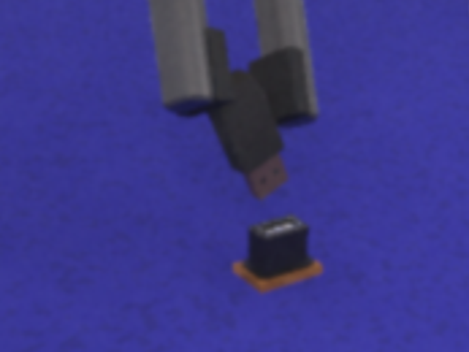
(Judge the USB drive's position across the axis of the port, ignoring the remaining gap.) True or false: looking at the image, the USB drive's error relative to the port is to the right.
False
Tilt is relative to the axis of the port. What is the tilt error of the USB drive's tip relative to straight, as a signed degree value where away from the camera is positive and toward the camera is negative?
+12°
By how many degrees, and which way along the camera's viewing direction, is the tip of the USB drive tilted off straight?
12° away from the camera
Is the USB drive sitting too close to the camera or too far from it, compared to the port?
Too far
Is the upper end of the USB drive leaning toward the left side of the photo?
Yes
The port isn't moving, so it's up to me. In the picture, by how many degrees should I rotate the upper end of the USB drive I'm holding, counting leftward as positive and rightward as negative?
-18°
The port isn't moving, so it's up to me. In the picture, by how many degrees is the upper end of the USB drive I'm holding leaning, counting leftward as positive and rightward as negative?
18°
